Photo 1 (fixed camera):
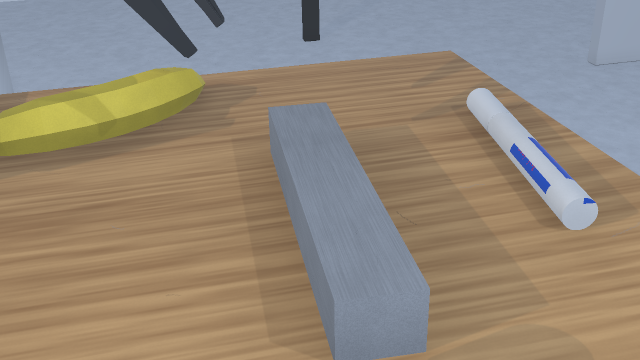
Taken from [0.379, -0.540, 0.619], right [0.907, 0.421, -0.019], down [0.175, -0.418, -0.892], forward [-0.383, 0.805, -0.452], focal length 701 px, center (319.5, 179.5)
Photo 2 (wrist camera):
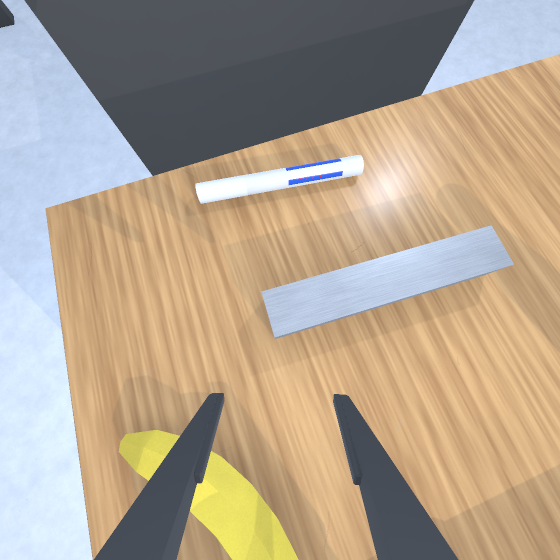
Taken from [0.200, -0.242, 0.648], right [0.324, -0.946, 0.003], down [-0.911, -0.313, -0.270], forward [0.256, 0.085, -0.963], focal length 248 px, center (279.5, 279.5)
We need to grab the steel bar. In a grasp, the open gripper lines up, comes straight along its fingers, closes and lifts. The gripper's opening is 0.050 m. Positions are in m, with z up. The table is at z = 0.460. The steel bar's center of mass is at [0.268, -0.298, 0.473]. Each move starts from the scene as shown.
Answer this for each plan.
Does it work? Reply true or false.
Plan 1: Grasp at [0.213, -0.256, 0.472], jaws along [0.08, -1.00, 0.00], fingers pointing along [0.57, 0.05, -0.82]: false
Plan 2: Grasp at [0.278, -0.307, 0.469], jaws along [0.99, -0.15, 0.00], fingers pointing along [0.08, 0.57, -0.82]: false
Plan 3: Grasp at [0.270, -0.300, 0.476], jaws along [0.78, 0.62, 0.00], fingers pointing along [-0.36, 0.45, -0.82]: true
